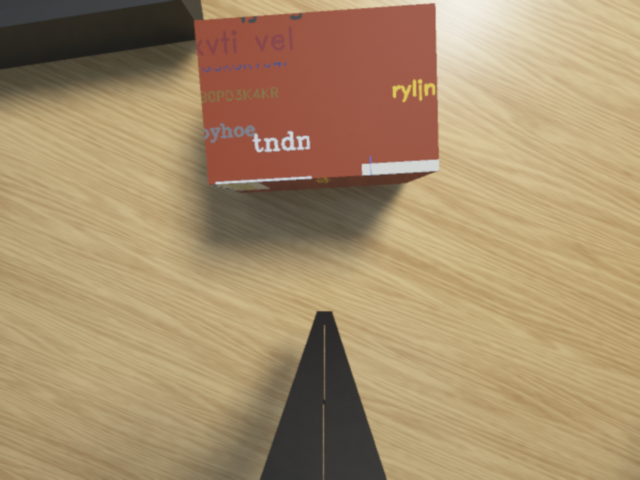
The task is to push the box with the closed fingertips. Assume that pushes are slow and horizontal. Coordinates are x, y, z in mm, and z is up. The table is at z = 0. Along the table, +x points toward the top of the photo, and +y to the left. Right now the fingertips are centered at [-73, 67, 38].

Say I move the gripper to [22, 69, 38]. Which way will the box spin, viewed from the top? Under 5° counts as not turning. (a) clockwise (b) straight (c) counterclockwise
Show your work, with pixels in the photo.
The push goes from [324, 320] to [319, 137].
In the photo, it goes mostly up.
The center of mass is at [319, 116]. Projected to the push's height, it's at [319, 109].
The push's line passes through the center of mass.
Pushing up, through the center of mass, slides it with almost no turn.
Answer: b

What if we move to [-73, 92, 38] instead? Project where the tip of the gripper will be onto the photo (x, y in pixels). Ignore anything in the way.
[275, 320]

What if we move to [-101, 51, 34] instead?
[352, 366]

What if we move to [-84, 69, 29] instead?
[320, 333]

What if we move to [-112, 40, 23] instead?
[369, 376]

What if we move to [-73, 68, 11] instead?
[322, 304]

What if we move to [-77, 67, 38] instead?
[324, 327]
